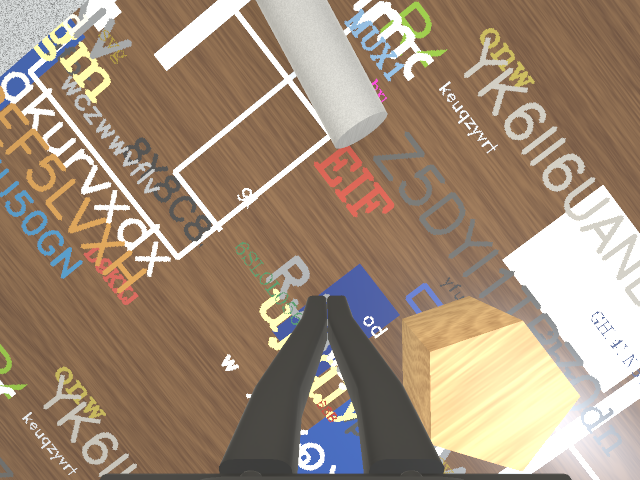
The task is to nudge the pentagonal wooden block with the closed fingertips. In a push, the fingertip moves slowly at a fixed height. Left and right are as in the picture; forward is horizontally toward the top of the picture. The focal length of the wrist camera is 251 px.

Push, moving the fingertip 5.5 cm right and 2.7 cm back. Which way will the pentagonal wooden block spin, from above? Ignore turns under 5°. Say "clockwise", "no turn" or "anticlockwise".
no turn

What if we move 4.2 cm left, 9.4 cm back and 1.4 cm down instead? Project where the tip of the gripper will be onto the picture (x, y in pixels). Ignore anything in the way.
[255, 457]

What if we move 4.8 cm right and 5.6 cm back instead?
[418, 413]

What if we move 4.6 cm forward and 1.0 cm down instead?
[327, 221]

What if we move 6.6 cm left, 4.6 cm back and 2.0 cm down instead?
[219, 371]
